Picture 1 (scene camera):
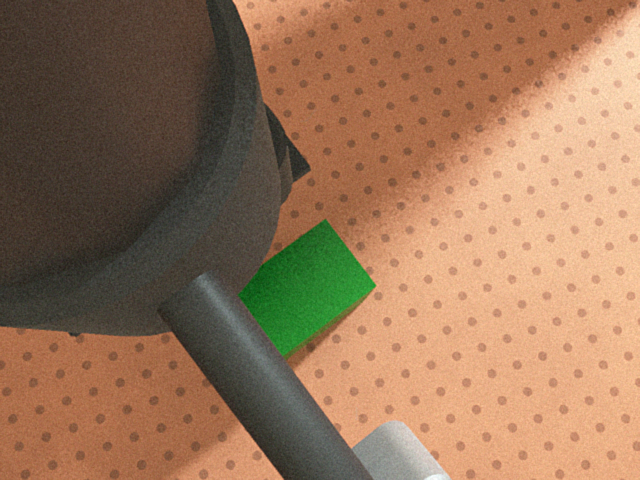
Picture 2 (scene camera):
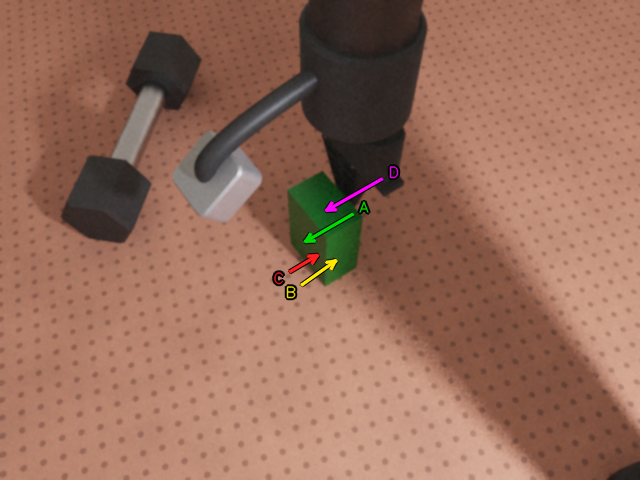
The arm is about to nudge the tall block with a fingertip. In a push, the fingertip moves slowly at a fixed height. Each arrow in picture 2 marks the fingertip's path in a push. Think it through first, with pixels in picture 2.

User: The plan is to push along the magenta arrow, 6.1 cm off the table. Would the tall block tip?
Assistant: Center of mass: (323, 230)
Path: (381, 179) to (326, 210)
The push is 6.1 cm up, and the edge of the base is 1.5 cm past the center of mass.
Tipping takes table friction over about 0.2, and most tables have more.
Answer: Yes.
